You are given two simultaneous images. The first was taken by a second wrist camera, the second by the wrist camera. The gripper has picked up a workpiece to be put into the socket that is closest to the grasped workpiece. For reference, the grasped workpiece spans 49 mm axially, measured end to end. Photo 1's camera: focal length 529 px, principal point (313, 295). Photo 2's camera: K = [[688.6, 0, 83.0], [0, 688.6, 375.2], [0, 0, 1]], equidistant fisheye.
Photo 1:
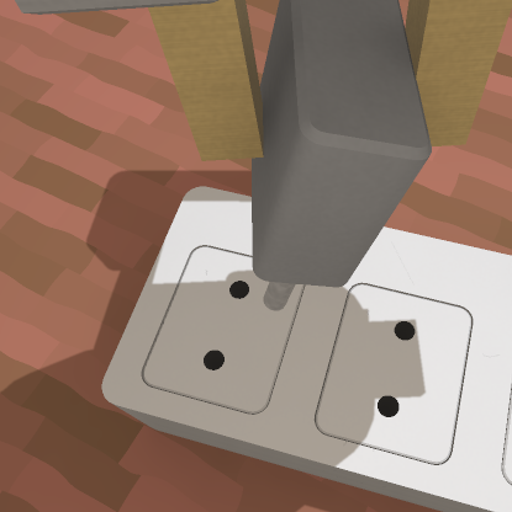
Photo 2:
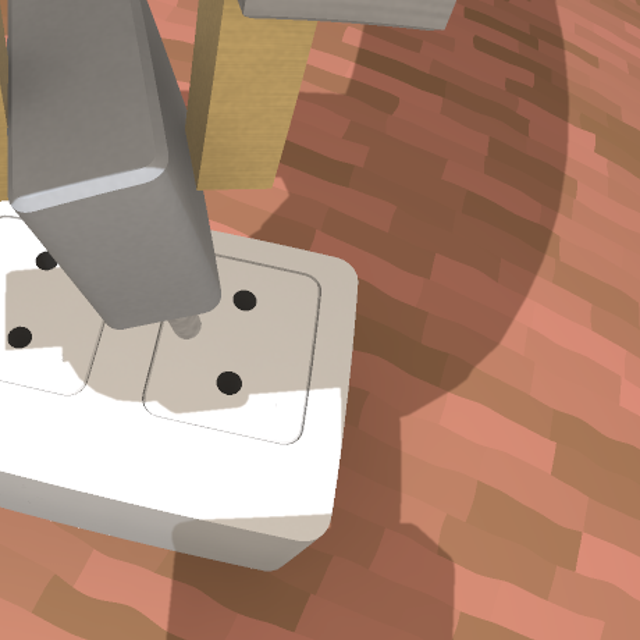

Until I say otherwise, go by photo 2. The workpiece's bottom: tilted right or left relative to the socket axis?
Right
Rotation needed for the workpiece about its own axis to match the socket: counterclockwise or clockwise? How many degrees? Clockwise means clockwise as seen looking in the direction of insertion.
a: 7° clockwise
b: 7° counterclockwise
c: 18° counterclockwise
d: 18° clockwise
d
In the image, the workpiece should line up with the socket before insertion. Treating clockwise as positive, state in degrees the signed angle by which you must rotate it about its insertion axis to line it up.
+18°
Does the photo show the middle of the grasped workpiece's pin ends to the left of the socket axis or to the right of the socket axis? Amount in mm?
Left, 12.2 mm
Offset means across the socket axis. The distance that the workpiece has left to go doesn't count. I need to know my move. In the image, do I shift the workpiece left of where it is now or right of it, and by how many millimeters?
Right of it, 12.2 mm
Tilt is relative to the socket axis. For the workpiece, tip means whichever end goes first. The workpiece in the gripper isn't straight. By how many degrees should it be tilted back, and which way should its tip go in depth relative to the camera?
10°, tip toward the camera
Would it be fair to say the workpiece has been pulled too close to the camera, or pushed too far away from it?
pulled
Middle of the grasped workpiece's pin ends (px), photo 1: (272, 259)
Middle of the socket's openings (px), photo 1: (227, 323)
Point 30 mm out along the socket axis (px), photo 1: (202, 268)
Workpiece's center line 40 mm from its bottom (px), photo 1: (334, 99)
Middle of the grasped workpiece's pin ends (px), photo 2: (180, 272)
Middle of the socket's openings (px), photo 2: (237, 340)
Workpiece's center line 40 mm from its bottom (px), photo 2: (101, 112)
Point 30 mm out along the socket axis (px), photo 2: (262, 252)
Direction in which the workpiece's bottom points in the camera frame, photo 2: [0.33, 0.31, 0.89]
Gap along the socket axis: 28.6 mm
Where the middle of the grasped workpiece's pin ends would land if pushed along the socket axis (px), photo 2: (171, 354)
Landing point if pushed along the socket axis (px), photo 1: (282, 313)
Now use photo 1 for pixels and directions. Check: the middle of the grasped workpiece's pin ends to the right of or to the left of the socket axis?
Right
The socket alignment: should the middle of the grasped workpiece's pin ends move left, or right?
Left
